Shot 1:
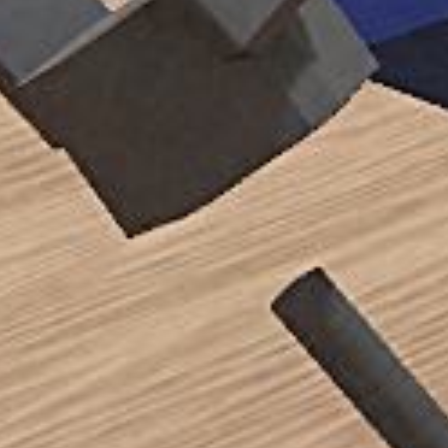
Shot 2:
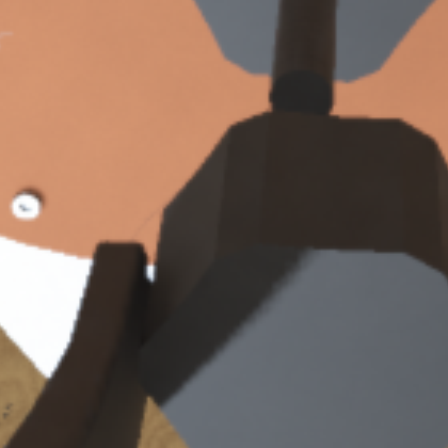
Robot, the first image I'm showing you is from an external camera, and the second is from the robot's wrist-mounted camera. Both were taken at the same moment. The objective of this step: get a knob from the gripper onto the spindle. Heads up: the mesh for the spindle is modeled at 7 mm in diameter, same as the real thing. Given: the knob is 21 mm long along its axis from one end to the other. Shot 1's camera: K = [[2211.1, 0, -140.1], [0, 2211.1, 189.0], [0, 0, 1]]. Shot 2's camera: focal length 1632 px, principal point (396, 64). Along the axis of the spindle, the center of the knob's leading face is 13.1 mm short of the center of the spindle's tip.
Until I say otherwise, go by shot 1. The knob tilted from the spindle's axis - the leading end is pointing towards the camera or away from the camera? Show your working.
If it were straight, the knob would be seen about 79° from end-on
It's seen about 83° from end-on
Its tail end leans 83 - 79 = 4° away from the camera, so its leading end points towards the camera
Answer: towards
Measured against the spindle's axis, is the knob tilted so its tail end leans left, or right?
right
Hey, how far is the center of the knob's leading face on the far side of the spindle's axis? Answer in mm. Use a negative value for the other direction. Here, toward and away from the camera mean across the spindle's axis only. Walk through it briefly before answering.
Shot 1: leading end at (251, 152), spindle at (295, 289)
Shot 2: leading end at (323, 234), spindle at (301, 98)
Let g be the gap along the axis, d the offset away from shot 1's camera, and s the offset to the right in shot 1
s ≈ 6.0 mm
In shot 1 it looks 14.4 mm out along the axis: 0.97 g + 0.24 d = 14.4
In shot 2 it looks 3.2 mm across the axis (right is positive): 0.87 d - 0.49 s = 3.2
Solving: g = 13.1 mm, d = 7.1 mm
Answer: 7.1
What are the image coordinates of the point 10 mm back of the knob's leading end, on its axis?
(199, 78)
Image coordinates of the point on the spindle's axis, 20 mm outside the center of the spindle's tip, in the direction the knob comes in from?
(175, 149)
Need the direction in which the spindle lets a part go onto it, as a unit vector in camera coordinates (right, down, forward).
[0.66, 0.75, 0.08]
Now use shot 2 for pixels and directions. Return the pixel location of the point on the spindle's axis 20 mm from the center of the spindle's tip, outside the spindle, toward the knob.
(295, 195)
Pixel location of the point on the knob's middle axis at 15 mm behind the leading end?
(320, 334)
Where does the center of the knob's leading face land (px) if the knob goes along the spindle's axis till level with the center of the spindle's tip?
(326, 170)
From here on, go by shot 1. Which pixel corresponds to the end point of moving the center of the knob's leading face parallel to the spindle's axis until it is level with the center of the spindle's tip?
(328, 241)
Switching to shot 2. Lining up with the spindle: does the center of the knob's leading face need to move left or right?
left
